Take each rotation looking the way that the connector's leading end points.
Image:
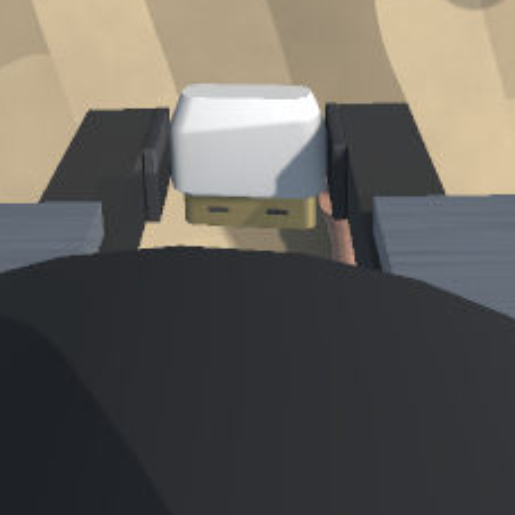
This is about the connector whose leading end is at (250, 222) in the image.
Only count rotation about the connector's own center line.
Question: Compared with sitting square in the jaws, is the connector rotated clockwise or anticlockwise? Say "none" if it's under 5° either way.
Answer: clockwise
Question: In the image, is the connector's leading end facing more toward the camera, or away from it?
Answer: away
